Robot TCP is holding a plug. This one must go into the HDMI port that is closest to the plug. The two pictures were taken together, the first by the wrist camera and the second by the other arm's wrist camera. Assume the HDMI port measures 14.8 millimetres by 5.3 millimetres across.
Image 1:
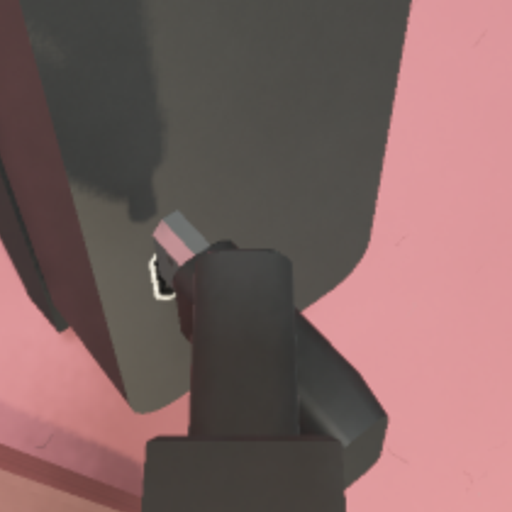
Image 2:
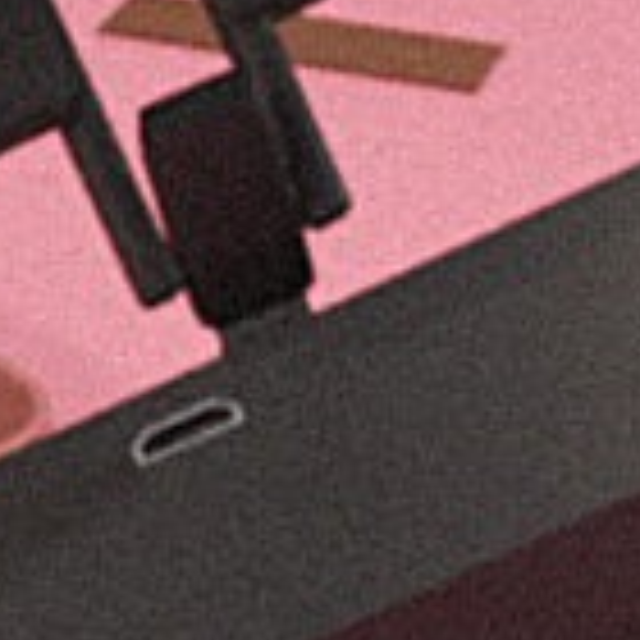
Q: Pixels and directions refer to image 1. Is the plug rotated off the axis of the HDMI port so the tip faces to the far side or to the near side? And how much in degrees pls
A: far side, 2°
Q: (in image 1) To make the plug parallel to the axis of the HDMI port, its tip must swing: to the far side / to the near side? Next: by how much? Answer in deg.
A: near side, 2°
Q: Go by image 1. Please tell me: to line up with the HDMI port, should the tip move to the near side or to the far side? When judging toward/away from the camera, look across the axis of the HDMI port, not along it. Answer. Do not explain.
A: far side
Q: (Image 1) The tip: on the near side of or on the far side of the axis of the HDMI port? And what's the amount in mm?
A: near side, 15.8 mm
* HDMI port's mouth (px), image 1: [169, 270]
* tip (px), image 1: [168, 246]
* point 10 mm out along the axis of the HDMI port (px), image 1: [205, 312]
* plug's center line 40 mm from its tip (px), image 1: [353, 451]
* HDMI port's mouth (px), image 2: [185, 429]
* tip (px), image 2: [268, 344]
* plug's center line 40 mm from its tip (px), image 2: [197, 107]
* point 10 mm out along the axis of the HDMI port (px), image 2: [165, 377]
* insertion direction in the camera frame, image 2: [0.32, 0.65, 0.69]
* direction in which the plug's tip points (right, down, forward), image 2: [0.29, 0.66, 0.69]
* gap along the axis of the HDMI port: 5.7 mm
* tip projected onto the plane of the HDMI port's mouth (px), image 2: [278, 373]
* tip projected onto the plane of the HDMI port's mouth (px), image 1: [146, 221]
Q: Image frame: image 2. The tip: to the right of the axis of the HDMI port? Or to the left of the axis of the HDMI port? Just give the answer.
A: right
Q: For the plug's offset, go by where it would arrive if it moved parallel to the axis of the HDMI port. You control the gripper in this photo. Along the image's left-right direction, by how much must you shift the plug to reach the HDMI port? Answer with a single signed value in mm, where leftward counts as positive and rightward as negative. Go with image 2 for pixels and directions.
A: +15.4 mm
